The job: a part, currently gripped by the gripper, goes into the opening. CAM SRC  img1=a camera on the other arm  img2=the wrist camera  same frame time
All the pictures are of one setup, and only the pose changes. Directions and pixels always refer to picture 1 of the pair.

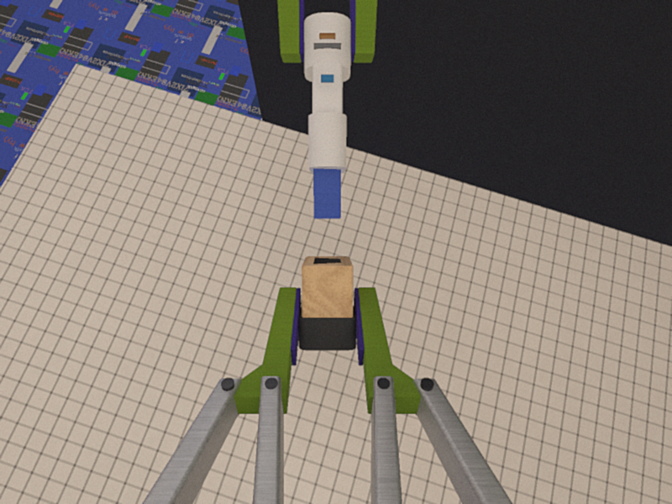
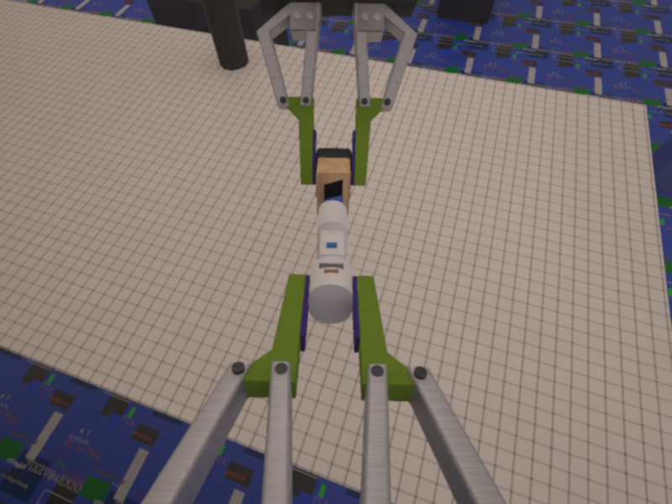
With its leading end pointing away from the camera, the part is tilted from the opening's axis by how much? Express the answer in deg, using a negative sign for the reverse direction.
0
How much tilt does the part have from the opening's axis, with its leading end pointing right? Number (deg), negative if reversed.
0
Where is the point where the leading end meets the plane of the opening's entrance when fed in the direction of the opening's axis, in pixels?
[327, 260]
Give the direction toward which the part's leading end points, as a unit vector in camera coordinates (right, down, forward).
[0.00, 0.99, 0.11]
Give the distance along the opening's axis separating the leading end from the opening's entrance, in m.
0.020 m

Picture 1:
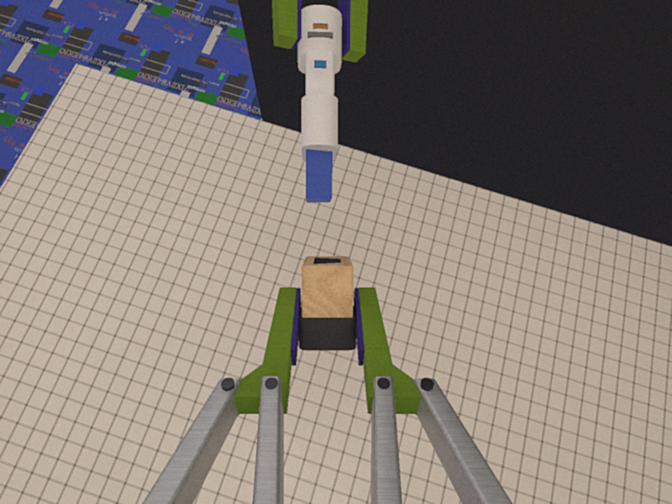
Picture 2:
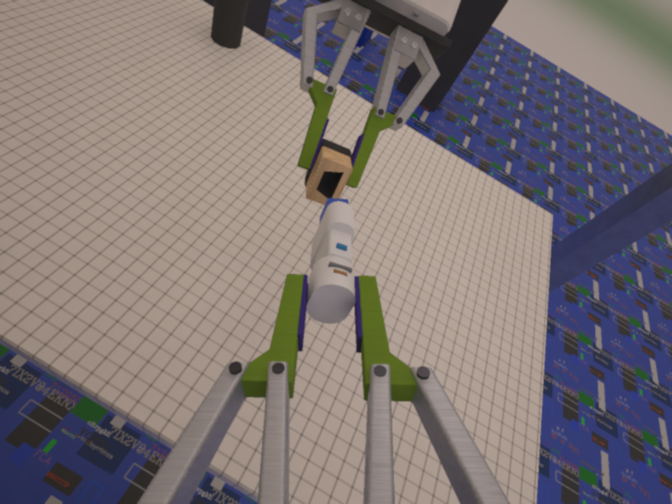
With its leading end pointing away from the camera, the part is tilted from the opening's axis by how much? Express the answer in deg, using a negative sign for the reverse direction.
-5
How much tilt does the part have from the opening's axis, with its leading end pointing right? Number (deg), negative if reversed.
0
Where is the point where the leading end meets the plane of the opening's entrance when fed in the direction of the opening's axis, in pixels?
[318, 259]
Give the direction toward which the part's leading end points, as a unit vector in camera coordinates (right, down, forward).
[-0.01, 1.00, 0.02]
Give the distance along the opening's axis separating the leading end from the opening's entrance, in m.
0.028 m

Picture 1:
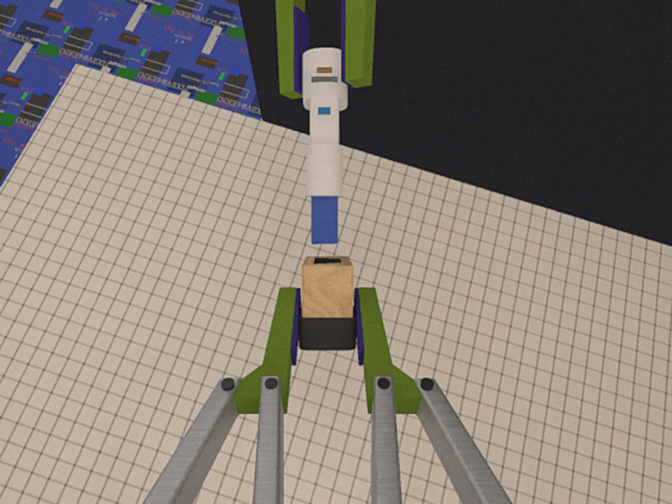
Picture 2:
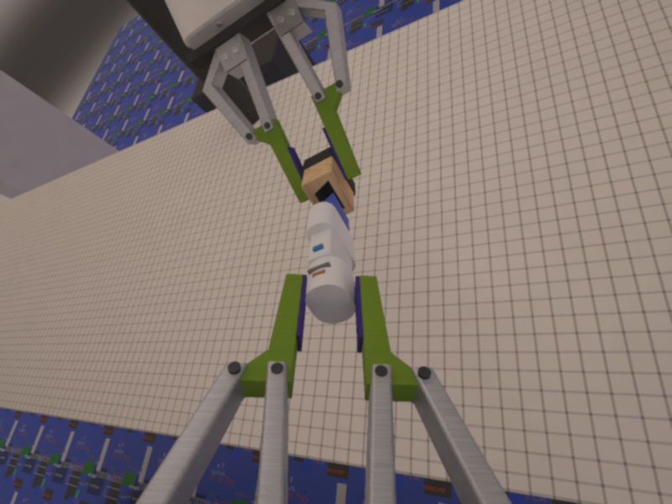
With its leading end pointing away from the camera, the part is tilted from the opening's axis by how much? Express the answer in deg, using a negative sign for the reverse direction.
-1
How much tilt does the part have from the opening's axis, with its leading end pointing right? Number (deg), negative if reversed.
0
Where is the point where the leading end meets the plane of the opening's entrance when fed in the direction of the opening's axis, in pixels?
[325, 259]
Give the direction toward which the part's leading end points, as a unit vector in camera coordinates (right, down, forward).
[0.00, 1.00, 0.10]
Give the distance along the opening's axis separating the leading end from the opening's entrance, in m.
0.008 m

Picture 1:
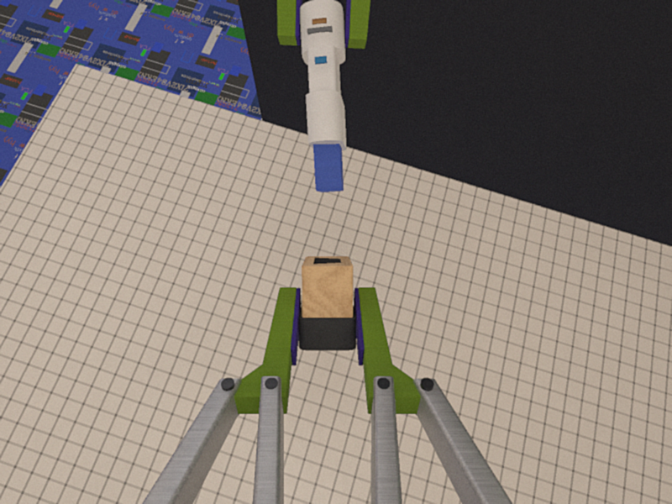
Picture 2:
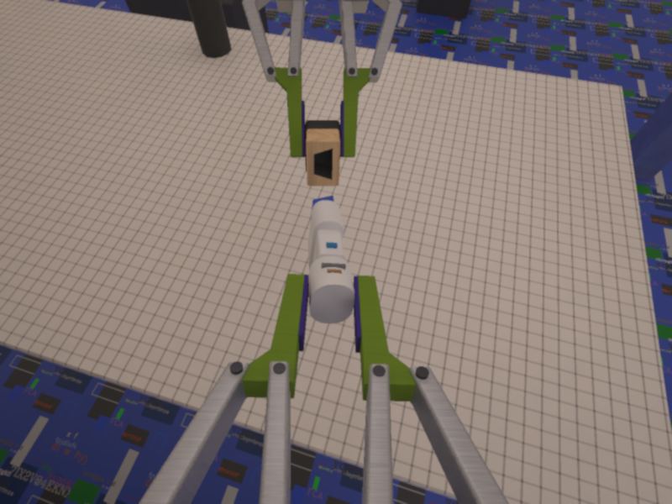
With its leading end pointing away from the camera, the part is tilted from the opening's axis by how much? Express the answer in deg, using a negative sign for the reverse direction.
0
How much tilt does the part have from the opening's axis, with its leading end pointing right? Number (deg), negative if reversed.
3
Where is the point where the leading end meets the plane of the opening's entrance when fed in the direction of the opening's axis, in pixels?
[330, 256]
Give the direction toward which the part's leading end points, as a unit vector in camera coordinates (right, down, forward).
[0.05, 0.99, 0.11]
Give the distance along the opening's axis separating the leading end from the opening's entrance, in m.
0.032 m
